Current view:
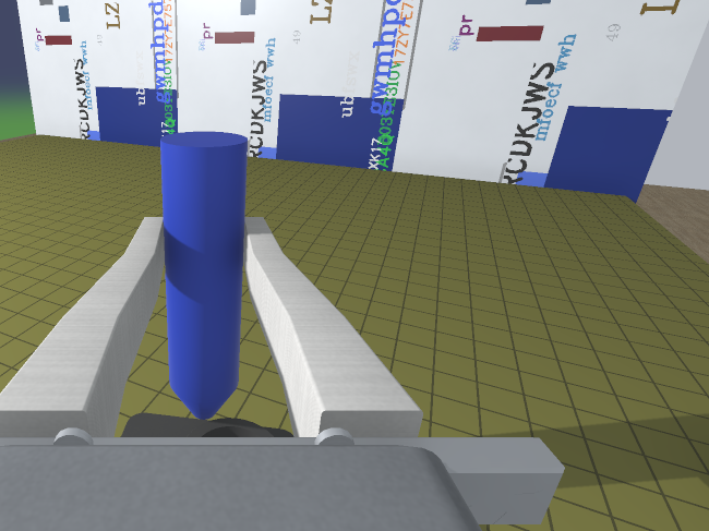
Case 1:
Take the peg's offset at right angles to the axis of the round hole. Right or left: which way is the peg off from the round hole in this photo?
It's off to the left.
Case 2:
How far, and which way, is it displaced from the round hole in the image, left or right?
10.4 mm left
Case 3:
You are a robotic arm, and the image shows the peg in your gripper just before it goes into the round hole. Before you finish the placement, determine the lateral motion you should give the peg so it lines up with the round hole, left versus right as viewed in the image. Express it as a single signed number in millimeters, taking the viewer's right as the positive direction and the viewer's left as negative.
+10.4 mm
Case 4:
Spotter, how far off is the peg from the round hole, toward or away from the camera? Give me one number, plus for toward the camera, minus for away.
-20.4 mm
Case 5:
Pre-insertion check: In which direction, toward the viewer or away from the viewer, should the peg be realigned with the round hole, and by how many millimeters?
Toward the viewer, 20.4 mm
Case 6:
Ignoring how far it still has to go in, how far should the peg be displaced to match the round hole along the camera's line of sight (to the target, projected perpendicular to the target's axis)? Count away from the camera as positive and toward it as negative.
-20.4 mm
